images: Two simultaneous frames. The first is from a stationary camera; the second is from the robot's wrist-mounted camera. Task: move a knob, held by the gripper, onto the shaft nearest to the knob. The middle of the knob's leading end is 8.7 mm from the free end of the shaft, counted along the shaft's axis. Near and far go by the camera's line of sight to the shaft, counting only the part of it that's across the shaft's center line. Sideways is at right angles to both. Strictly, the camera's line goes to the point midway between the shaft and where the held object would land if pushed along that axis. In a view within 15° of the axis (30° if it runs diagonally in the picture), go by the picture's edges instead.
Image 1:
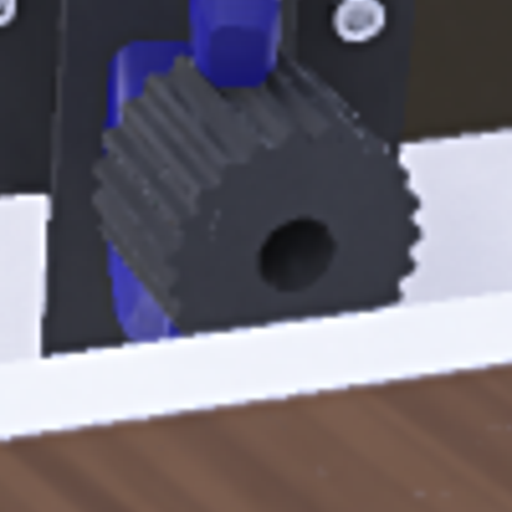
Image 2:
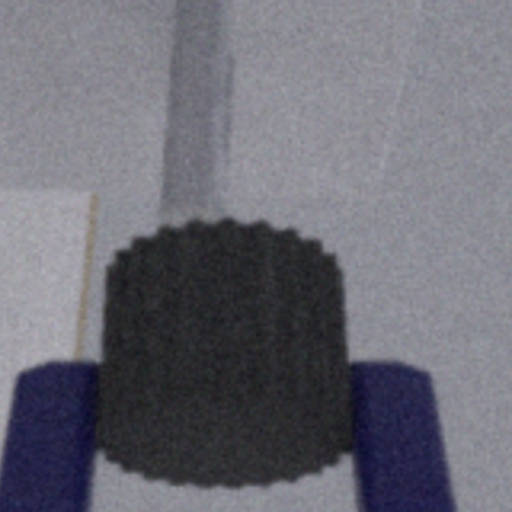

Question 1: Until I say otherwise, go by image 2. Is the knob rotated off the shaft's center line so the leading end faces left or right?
Left
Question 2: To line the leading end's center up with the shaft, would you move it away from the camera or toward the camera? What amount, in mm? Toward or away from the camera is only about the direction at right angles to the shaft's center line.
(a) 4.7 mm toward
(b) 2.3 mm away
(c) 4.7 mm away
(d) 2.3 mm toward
c
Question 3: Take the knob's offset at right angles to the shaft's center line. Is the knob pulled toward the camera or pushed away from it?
pulled
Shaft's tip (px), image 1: (284, 357)
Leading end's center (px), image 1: (296, 255)
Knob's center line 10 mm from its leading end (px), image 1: (245, 196)
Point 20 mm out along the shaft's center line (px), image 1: (180, 245)
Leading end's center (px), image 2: (224, 280)
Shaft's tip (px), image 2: (189, 222)
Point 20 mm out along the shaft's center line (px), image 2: (177, 417)
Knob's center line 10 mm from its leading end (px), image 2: (224, 384)
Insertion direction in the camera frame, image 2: [0.04, -0.89, 0.45]
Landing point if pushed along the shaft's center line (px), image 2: (228, 197)
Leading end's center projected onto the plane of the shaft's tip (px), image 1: (344, 304)
